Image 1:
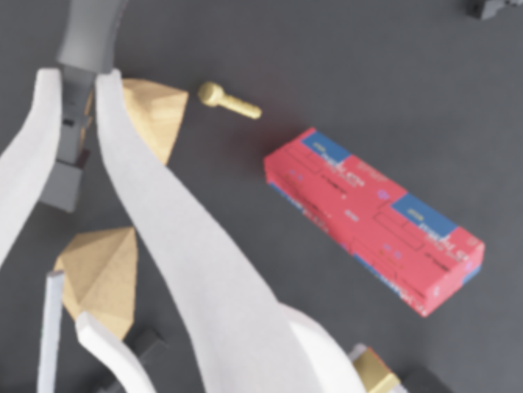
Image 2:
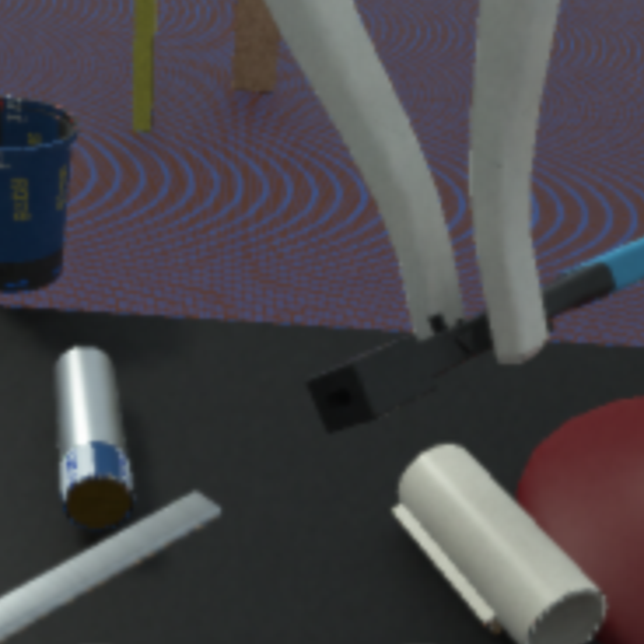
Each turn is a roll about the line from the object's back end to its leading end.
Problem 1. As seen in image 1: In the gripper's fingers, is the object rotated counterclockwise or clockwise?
Clockwise
